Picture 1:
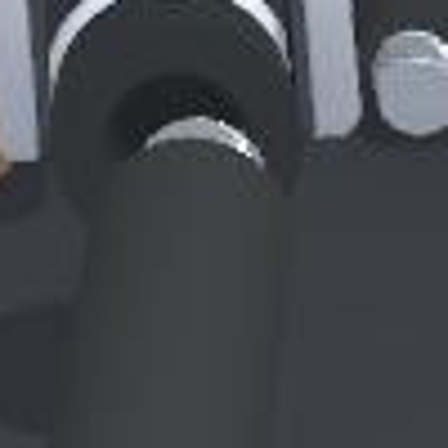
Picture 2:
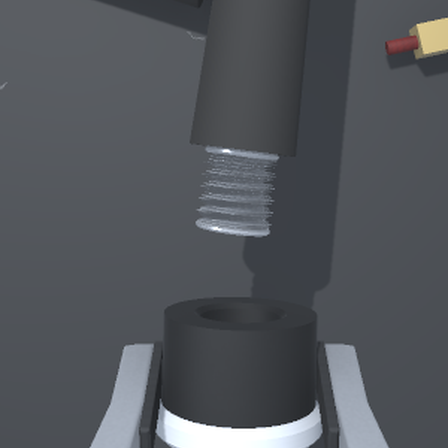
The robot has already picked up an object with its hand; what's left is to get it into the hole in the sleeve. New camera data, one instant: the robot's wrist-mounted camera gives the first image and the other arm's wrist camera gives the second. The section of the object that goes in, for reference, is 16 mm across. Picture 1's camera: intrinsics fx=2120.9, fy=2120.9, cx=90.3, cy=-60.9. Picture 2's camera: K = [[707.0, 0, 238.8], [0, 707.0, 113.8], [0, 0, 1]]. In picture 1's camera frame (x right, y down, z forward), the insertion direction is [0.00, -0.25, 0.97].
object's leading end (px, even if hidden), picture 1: [199, 178]
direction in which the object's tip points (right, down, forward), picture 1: [0.10, -0.25, 0.96]
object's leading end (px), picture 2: [232, 230]
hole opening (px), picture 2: [240, 312]
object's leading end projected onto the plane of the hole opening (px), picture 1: [193, 130]

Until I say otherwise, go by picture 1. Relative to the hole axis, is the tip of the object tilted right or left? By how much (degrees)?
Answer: 6° right

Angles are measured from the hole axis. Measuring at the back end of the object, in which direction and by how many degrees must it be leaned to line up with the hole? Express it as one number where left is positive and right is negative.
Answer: -6°
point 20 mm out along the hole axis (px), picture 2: [243, 215]
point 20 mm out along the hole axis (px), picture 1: [183, 204]
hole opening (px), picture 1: [177, 145]
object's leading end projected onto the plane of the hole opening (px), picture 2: [230, 313]

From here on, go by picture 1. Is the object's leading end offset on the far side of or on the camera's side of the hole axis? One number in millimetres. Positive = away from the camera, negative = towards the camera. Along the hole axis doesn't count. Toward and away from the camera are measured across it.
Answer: -2

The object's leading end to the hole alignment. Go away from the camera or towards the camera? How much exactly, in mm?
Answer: 2 mm away
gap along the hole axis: 17 mm
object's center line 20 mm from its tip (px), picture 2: [244, 134]

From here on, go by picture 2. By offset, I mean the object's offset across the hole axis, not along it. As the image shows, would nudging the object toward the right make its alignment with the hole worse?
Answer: No

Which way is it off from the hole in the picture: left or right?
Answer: Left
